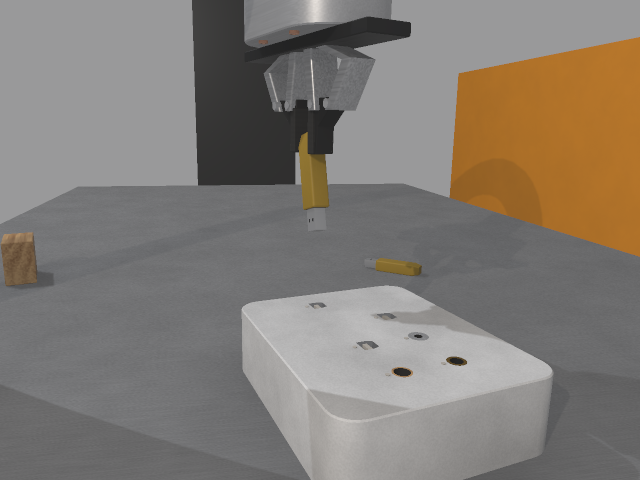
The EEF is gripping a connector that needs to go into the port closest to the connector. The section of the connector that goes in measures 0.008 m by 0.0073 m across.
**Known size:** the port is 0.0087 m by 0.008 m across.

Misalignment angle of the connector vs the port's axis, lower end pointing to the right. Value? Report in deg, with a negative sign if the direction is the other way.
5

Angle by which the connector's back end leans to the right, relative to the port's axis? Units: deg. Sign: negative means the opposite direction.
-5

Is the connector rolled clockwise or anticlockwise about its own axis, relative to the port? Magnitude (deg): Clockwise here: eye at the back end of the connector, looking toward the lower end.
Can't tell exactly from this view: somewhere between 3° anticlockwise and 34° anticlockwise. I'd look again from closer, or from another side.

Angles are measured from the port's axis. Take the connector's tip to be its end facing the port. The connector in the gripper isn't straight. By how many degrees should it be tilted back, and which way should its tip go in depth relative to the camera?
16°, tip away from the camera

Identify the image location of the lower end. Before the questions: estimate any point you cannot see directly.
[317, 230]

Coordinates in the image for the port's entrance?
[318, 305]

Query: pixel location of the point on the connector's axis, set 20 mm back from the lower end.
[315, 193]

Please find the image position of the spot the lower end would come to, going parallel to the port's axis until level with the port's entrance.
[316, 305]
